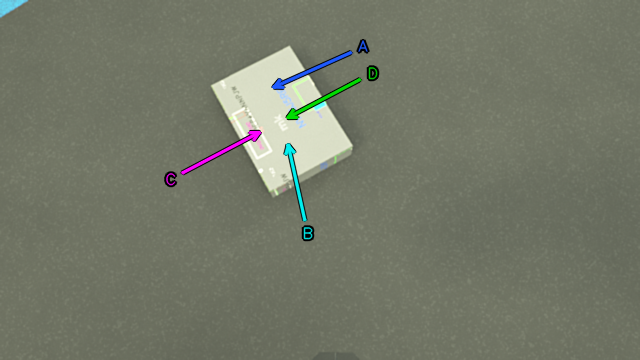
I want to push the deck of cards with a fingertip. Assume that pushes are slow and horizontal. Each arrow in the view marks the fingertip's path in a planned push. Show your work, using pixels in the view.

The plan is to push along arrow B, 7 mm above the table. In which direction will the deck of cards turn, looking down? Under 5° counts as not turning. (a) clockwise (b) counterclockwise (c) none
Center of mass: (281, 120)
Path: (304, 219) to (288, 145)
Looking along the push, its line passes 1 mm right of the center of mass.
That leaves almost no lever to turn it.
Answer: c
